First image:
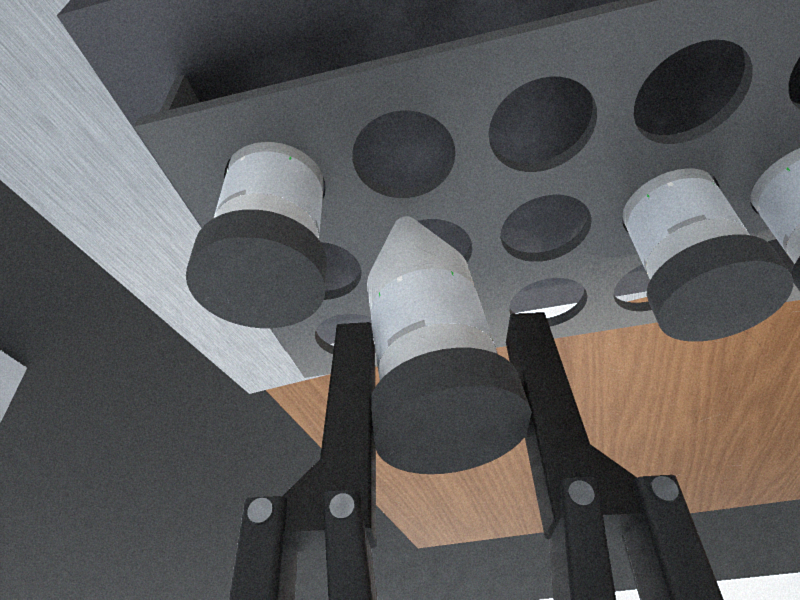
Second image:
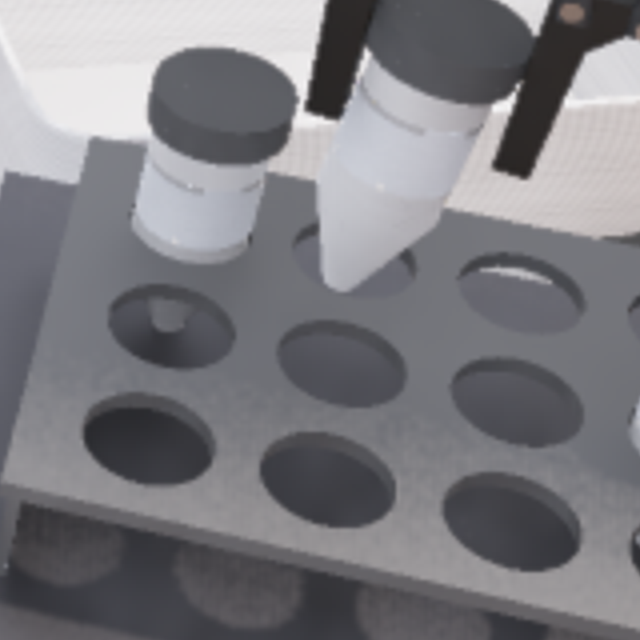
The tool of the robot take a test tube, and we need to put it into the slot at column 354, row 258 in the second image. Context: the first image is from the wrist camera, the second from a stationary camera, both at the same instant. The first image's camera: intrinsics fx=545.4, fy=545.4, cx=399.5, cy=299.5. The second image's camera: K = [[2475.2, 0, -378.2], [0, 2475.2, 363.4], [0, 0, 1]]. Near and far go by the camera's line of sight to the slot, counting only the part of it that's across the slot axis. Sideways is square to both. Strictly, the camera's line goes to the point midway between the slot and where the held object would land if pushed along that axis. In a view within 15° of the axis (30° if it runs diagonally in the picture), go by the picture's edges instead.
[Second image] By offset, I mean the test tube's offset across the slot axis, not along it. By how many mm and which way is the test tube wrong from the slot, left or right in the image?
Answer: 2 mm left

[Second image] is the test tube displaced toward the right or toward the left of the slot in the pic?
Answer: toward the left

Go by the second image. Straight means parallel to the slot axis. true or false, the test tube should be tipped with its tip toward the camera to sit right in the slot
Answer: false

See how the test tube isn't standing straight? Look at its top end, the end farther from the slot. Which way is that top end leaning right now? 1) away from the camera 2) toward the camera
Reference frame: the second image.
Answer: 1

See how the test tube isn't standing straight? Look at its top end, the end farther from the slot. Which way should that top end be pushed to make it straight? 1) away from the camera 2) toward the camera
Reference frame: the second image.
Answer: 2

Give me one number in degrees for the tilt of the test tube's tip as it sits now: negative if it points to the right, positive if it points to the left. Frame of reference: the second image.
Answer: +6°

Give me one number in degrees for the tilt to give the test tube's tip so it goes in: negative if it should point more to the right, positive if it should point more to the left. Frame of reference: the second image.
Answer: -6°

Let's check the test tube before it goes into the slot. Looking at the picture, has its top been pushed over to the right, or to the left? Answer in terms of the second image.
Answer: Right

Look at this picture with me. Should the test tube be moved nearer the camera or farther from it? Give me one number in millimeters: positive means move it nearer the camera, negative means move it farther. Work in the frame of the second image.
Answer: -20 mm
